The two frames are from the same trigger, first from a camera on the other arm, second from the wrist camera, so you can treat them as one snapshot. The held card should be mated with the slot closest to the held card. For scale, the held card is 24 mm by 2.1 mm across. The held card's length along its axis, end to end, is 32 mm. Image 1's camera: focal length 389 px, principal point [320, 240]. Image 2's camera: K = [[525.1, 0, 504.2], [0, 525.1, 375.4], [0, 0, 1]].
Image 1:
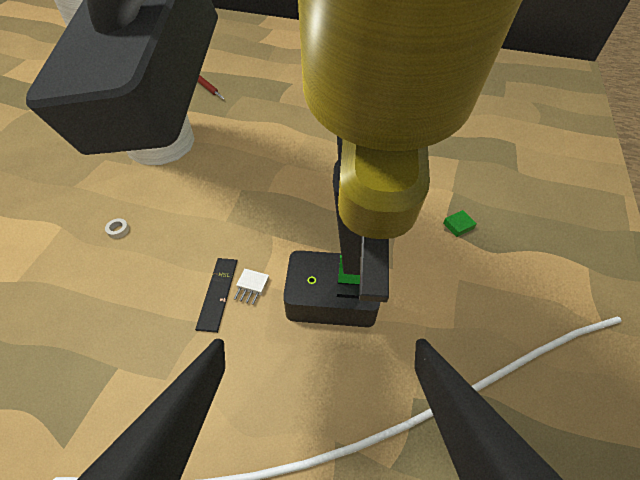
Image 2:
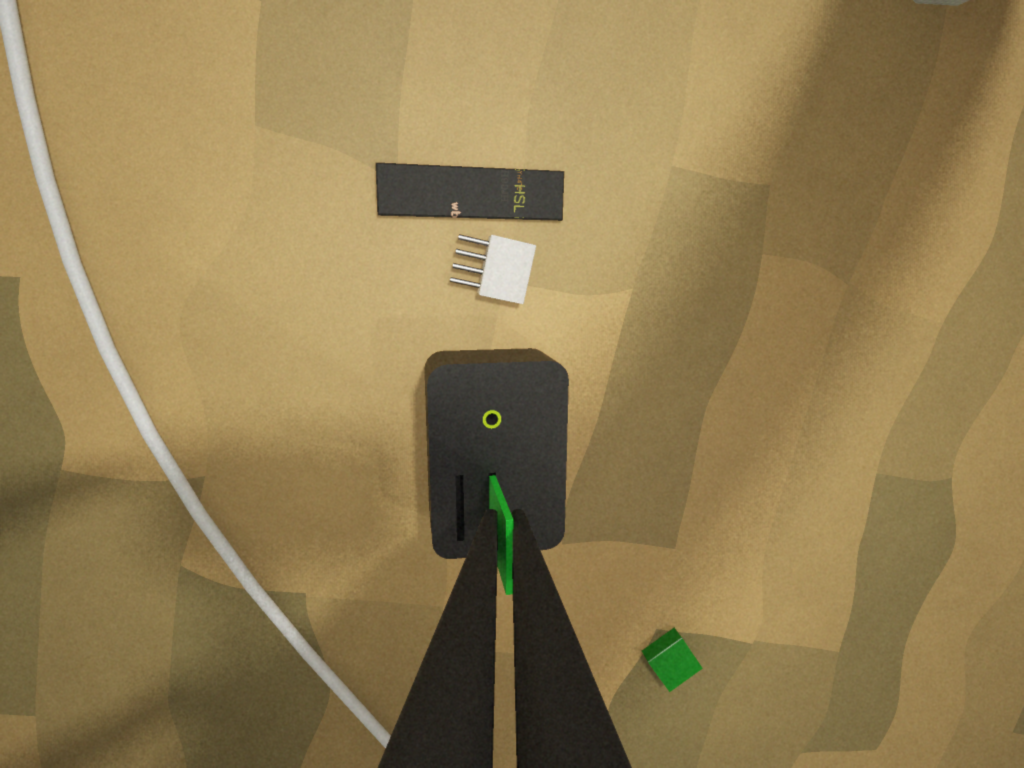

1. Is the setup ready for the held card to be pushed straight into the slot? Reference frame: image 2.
Yes. It's lined up and straight, so guide it straight in.
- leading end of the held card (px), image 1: [354, 282]
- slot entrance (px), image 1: [354, 283]
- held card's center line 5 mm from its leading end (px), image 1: [354, 278]
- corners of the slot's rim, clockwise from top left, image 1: [337, 280], [370, 283], [370, 286], [337, 283]
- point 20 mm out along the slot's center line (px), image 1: [356, 268]
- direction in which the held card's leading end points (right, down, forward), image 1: [-0.01, 0.61, 0.79]
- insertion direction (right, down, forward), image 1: [-0.01, 0.61, 0.79]
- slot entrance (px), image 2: [492, 505]
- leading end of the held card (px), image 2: [492, 507]
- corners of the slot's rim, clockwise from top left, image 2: [488, 473], [496, 472], [496, 537], [488, 538]
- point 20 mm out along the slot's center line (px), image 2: [502, 534]
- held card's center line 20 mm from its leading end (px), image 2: [502, 537]
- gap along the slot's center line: 2 mm
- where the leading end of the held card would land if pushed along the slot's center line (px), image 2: [491, 505]
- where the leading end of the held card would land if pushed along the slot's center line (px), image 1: [354, 283]
